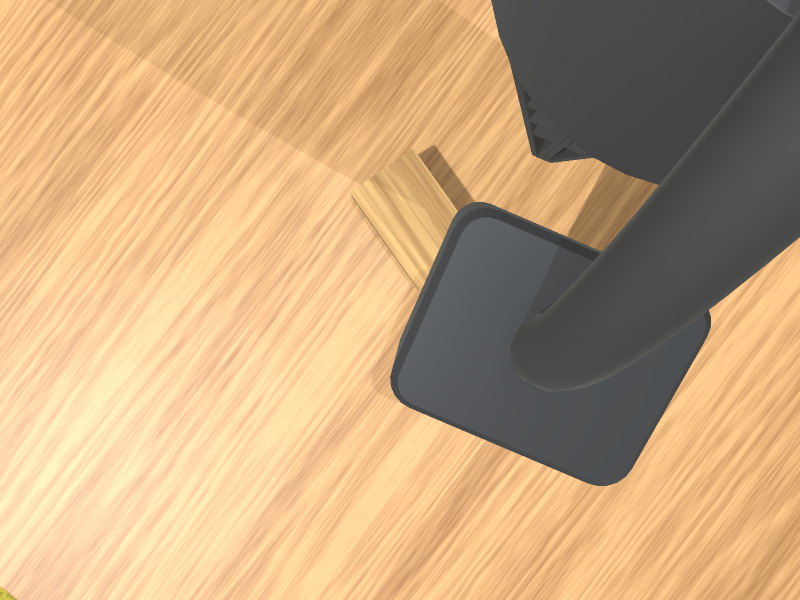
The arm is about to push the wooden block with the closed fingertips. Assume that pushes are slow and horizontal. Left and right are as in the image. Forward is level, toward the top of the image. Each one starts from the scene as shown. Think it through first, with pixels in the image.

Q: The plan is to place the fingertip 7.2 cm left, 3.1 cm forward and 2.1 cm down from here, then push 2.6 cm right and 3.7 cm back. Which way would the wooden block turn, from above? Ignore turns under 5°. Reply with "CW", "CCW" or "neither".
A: Center of mass: (415, 221)
Path: (354, 81) to (419, 174)
Looking along the push, its line passes 1.3 cm left of the center of mass.
Pushing on the left turns it clockwise.
Answer: CW

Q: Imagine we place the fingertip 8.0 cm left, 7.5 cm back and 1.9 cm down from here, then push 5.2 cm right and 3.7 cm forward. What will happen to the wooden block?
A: Center of mass: (415, 221)
Path: (334, 345) to (466, 252)
Looking along the push, its line passes 2.2 cm right of the center of mass.
Pushing on the right turns it counterclockwise.
Answer: It slides, and turns counterclockwise by about 50° (seen from above).

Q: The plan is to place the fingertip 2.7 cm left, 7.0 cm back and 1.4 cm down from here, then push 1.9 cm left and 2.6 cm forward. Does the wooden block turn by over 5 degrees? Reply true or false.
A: Center of mass: (415, 221)
Path: (468, 333) to (420, 265)
Looking along the push, its line passes 0.9 cm left of the center of mass.
Pushing on the left turns it clockwise.
Answer: true

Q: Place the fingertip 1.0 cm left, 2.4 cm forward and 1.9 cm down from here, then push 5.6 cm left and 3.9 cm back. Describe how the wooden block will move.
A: Center of mass: (415, 221)
Path: (510, 95) to (370, 194)
Looking along the push, its line passes 1.9 cm right of the center of mass.
Pushing on the right turns it counterclockwise.
Answer: It slides, and turns counterclockwise by about 50° (seen from above).

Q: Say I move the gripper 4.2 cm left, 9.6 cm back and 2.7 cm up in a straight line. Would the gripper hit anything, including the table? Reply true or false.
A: Path of the gripper's tip: (547, 144) to (436, 419)
Height above the table: 2.5 cm to 5.1 cm
Nothing is in the way.
Answer: false

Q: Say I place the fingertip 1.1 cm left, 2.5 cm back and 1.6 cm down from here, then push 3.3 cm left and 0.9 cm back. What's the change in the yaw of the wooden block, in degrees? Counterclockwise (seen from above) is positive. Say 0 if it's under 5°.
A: Center of mass: (415, 221)
Path: (508, 217) to (423, 239)
Looking along the push, its line passes 0.8 cm left of the center of mass.
Pushing on the left turns it clockwise.
Answer: -39

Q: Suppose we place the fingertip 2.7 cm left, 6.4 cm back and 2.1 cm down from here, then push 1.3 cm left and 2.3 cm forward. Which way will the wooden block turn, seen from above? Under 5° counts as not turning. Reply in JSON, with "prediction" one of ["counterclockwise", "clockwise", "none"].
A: Center of mass: (415, 221)
Path: (468, 317) to (436, 260)
The line of the push goes through the center of mass.
That leaves almost no lever to turn it.
Answer: {"prediction": "none"}

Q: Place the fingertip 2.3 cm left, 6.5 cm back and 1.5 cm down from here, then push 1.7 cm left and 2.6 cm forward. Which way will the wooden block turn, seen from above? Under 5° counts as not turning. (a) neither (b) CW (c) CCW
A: Center of mass: (415, 221)
Path: (480, 321) to (436, 254)
The line of the push goes through the center of mass.
That leaves almost no lever to turn it.
Answer: a
